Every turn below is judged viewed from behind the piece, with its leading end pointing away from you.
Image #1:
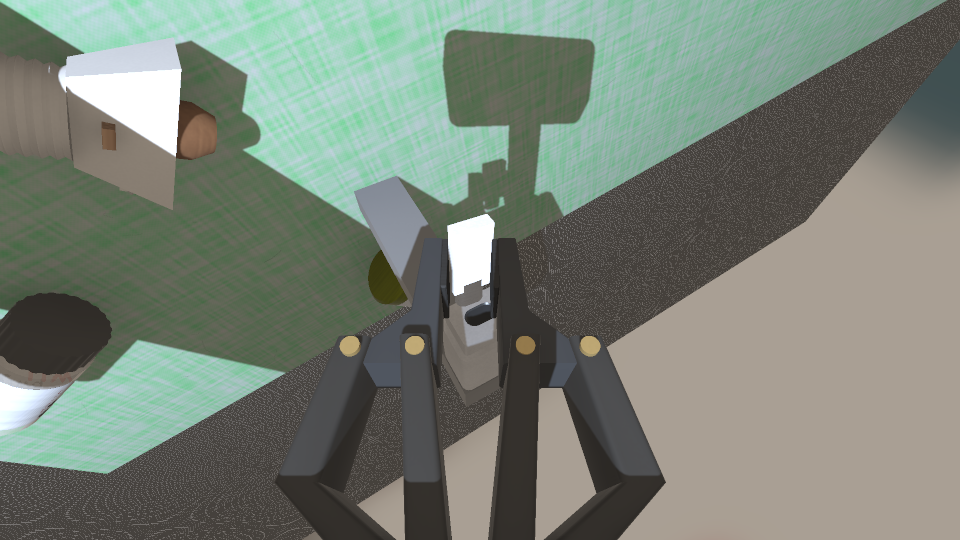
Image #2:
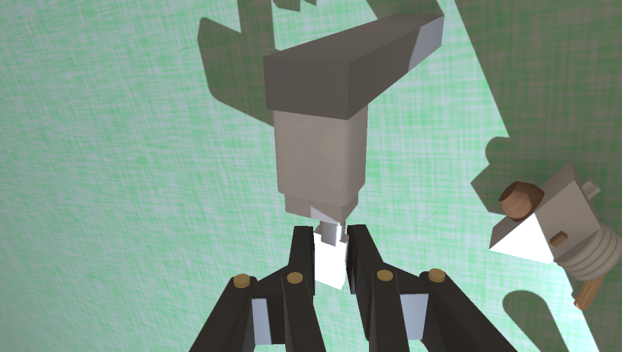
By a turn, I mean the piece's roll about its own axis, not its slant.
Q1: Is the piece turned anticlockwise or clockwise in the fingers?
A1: Anticlockwise
